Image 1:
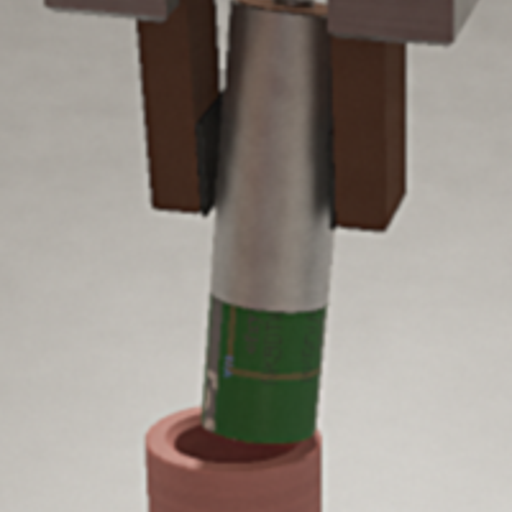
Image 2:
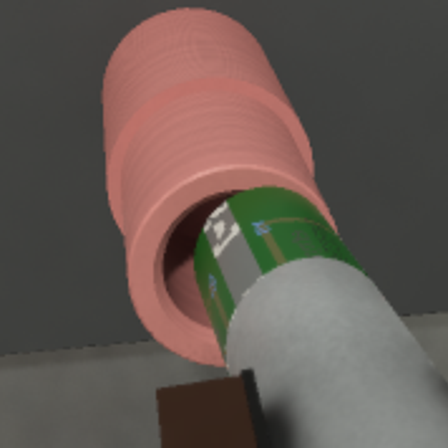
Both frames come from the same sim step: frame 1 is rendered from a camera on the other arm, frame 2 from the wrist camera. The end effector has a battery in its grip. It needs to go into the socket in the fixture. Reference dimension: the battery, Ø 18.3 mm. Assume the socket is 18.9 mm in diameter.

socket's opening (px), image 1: [233, 436]
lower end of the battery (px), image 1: [258, 426]
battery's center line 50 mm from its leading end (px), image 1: [284, 108]
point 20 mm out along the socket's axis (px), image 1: [231, 316]
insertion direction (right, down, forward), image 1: [-0.05, 0.88, 0.48]
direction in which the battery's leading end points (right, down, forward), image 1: [-0.13, 0.92, 0.38]
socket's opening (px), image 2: [236, 268]
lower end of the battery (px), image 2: [264, 257]
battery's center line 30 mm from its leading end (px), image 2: [335, 389]
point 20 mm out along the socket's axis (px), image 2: [264, 373]
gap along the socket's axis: 0.0013 m
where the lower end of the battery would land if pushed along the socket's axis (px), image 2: [262, 251]
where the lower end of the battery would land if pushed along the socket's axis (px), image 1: [258, 434]

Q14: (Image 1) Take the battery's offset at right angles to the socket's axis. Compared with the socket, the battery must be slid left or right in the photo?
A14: Left

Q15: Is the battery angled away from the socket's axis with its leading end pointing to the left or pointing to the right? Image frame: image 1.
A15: left

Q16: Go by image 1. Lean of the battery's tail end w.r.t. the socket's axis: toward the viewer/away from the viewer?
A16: away

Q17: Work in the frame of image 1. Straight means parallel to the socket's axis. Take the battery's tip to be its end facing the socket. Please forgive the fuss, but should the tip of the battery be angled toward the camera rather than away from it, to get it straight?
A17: No

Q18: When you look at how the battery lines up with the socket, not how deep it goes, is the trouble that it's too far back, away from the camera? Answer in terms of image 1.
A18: Yes
